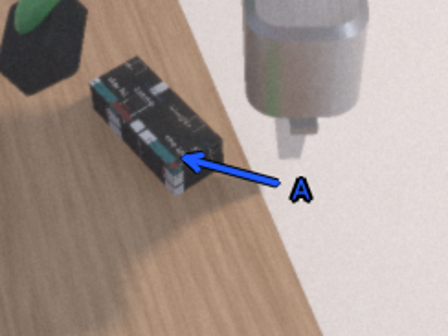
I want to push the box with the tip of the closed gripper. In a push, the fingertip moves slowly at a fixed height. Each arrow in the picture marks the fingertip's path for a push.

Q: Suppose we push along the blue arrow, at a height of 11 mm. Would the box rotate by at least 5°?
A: Yes
